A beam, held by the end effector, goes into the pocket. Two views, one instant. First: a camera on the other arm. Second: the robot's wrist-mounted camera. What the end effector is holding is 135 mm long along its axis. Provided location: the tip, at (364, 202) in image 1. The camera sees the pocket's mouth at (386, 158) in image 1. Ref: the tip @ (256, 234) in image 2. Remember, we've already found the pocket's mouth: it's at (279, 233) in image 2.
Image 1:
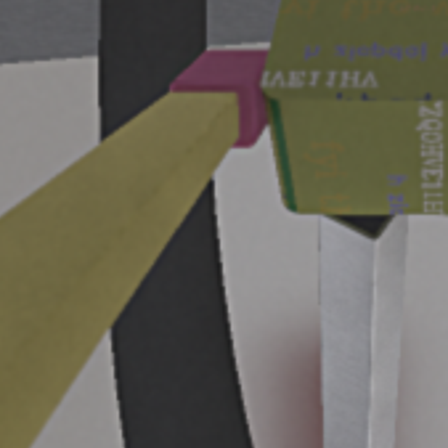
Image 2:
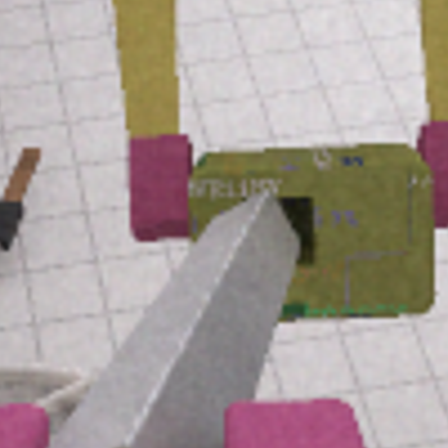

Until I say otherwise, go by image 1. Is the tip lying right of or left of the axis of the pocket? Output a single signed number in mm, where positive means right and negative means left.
-3.6
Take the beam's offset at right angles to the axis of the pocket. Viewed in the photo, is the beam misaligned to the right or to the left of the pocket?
Left
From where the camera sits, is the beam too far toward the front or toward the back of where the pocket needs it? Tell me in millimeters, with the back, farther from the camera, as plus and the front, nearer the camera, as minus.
-0.8 mm
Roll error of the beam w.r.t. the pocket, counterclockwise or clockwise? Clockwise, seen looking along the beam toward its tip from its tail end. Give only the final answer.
Counterclockwise
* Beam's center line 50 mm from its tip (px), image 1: (360, 385)
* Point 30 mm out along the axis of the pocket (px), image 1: (395, 284)
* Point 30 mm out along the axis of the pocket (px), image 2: (282, 267)
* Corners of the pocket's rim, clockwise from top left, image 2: (242, 200), (313, 196), (316, 266), (245, 269)
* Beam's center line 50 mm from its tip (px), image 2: (223, 298)
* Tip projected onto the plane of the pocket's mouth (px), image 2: (256, 225)
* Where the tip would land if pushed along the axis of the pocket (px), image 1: (360, 164)
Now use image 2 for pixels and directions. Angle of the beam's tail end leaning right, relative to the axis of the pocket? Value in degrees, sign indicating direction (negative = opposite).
-4
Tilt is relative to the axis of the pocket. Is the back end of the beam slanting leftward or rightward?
It slants leftward.
